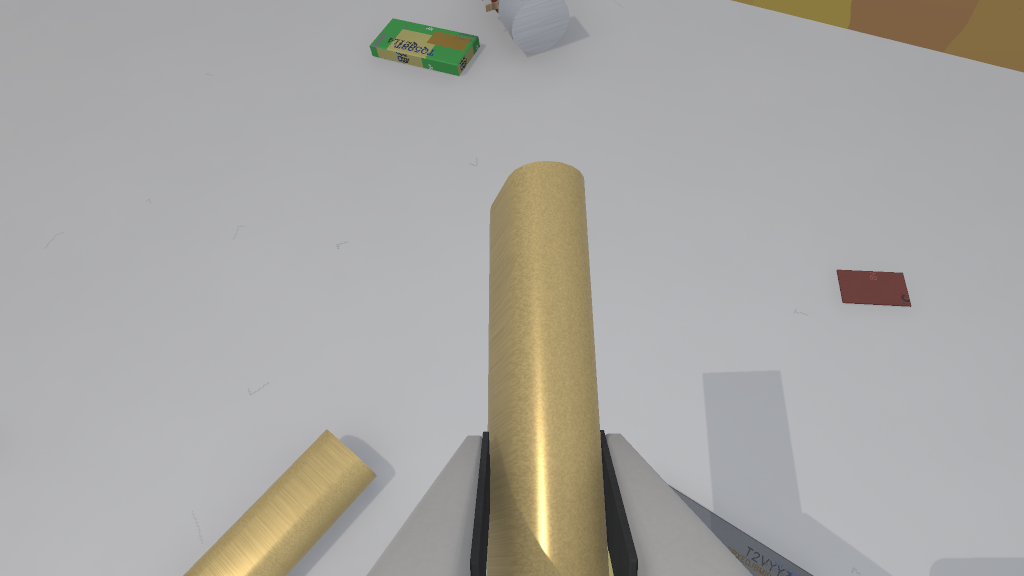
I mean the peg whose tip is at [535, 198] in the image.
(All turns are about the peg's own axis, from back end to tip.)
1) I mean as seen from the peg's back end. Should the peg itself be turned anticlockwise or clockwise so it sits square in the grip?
anticlockwise
